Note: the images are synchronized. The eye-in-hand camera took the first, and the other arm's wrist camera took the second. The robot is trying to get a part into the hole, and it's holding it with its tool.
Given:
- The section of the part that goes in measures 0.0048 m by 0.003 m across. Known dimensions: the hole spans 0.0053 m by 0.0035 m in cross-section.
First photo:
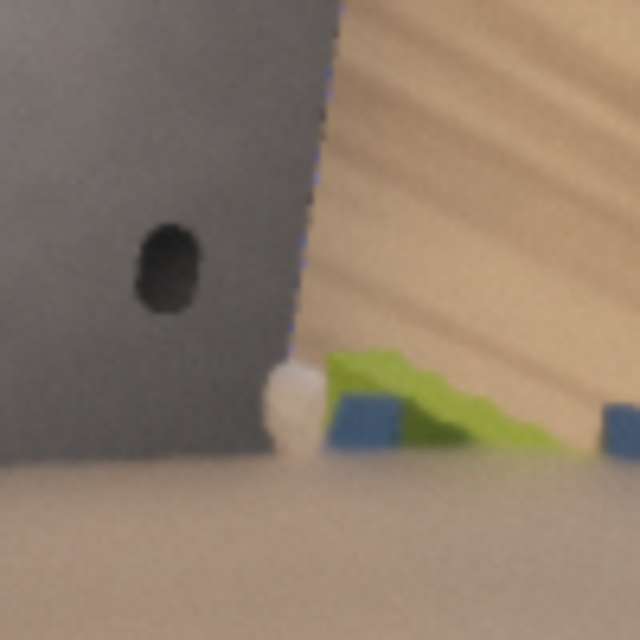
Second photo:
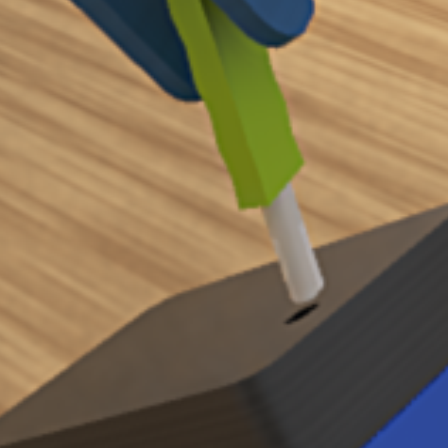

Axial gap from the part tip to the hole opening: 3.9 mm
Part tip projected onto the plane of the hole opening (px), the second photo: [322, 323]
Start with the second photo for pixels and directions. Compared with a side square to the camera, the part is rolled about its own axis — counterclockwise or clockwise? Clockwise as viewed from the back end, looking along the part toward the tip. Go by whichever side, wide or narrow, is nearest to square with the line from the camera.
Clockwise
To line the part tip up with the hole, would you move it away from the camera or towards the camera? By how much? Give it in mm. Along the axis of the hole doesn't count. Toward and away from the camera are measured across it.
Away, 10.1 mm
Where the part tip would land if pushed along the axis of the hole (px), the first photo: [288, 399]
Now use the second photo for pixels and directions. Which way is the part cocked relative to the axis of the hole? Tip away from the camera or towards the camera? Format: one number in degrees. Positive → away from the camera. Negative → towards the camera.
+14
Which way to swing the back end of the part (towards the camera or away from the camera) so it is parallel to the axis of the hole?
Away
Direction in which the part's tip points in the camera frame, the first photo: [-0.32, -0.21, 0.92]
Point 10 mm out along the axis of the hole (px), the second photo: [265, 238]
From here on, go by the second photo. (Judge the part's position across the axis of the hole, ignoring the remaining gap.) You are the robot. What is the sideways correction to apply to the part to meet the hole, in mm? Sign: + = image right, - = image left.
-1.7 mm
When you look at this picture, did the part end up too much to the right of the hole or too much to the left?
right
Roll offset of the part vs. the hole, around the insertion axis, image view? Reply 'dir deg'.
ccw 8
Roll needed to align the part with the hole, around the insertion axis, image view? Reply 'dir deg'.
cw 8
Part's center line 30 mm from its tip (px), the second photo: [222, 35]
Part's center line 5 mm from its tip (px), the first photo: [315, 418]
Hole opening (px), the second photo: [301, 313]
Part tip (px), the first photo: [291, 402]
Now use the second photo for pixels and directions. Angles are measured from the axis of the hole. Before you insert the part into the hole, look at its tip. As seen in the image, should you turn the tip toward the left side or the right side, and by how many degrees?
The right side, 7 degrees
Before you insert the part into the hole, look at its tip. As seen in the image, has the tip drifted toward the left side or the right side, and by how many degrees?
The left side, 7 degrees
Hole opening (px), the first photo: [168, 269]
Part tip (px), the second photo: [307, 292]
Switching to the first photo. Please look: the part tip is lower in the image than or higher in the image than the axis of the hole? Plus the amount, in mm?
Lower, 7.5 mm
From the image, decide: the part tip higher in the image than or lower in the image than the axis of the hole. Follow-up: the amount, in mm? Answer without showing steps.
Lower, 7.5 mm
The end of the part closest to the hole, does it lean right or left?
It leans left.
